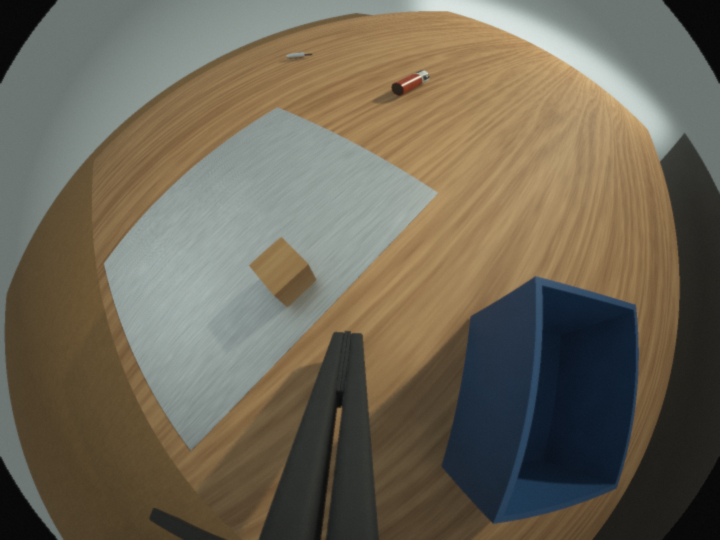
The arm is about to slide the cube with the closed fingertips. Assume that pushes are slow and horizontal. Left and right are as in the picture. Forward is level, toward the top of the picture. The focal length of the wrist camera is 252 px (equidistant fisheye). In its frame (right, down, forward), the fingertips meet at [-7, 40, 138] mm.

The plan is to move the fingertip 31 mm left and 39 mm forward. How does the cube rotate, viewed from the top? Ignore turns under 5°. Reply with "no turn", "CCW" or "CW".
CCW

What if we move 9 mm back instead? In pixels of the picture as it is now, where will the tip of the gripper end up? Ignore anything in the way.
[348, 356]

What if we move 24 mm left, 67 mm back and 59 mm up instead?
[269, 496]

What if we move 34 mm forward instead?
[348, 284]
